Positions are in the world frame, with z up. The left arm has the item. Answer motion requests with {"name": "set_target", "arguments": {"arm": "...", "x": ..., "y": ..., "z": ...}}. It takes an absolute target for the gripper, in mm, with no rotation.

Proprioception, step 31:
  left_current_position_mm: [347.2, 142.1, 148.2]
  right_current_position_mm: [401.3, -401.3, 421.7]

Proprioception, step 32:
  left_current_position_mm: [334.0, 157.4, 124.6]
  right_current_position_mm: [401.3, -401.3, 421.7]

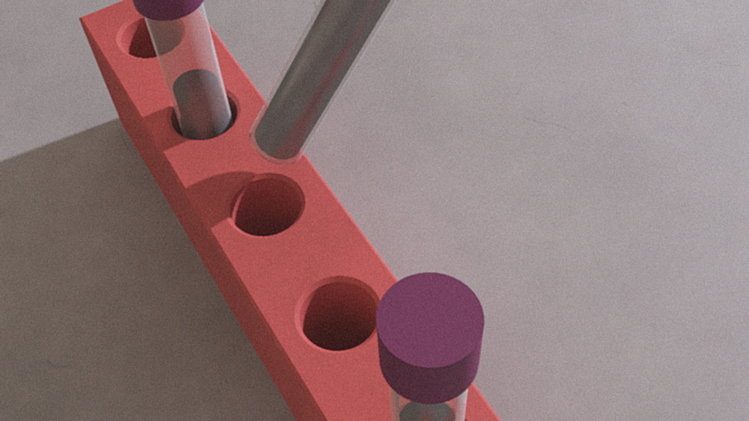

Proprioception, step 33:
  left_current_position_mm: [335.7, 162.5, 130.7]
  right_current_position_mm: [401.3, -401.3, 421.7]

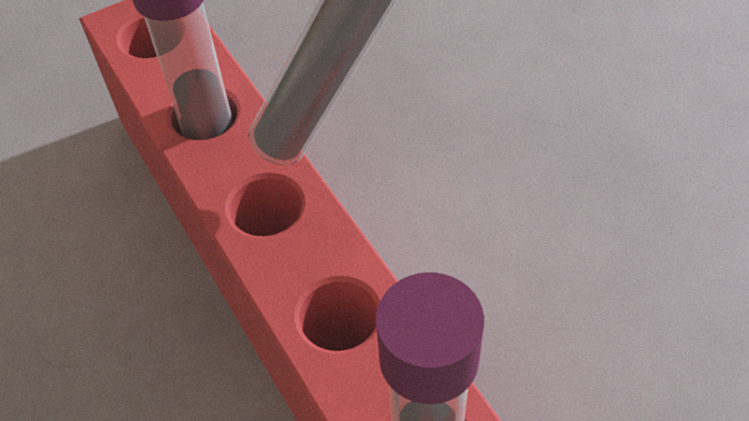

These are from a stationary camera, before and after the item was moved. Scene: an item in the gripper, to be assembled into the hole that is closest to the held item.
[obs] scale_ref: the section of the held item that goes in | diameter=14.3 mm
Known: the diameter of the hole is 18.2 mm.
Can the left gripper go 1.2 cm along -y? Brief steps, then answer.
Now at [335.7, 162.5, 130.7]
Move by [0.0, -12.0, 0.0]
x: 335.7 + 0.0 = 335.7
y: 162.5 - 12.0 = 150.5
z: 130.7 + 0.0 = 130.7
Final answer: {"name": "set_target", "arguments": {"arm": "left", "x": 335.7, "y": 150.5, "z": 130.7}}
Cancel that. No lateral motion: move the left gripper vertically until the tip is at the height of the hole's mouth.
{"name": "set_target", "arguments": {"arm": "left", "x": 335.7, "y": 162.5, "z": 115.8}}
